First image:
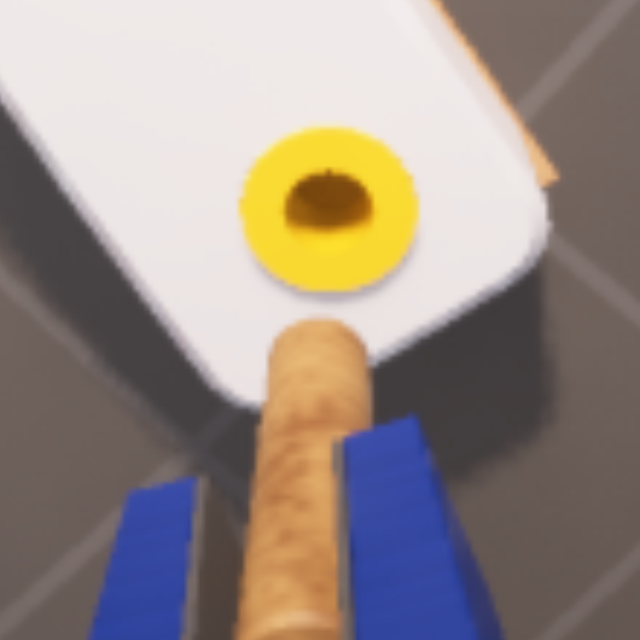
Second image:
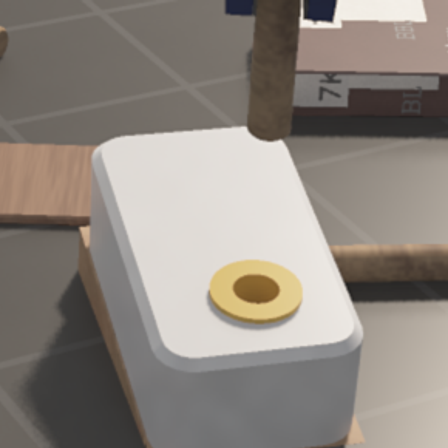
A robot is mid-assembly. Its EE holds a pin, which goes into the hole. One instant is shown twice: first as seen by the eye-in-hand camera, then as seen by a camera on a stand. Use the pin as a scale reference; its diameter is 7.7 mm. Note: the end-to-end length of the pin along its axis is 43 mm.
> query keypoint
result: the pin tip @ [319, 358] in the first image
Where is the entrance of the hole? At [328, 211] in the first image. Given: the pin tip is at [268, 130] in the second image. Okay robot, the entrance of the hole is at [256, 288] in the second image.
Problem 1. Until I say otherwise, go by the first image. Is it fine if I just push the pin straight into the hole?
Yes. It's lined up and straight, so slide it straight in.
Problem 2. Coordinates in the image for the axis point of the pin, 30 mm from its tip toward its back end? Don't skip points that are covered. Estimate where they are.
[310, 557]
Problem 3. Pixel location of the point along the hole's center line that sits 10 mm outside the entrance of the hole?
[327, 247]
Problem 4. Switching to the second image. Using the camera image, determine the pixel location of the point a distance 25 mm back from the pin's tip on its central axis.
[278, 9]
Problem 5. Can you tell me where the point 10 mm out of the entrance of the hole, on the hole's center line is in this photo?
[259, 246]
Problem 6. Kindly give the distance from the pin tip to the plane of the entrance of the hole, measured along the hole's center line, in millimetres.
35.4 mm
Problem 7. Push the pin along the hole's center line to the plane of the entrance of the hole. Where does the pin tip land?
[255, 287]
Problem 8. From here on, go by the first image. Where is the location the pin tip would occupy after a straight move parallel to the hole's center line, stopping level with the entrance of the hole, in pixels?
[325, 208]
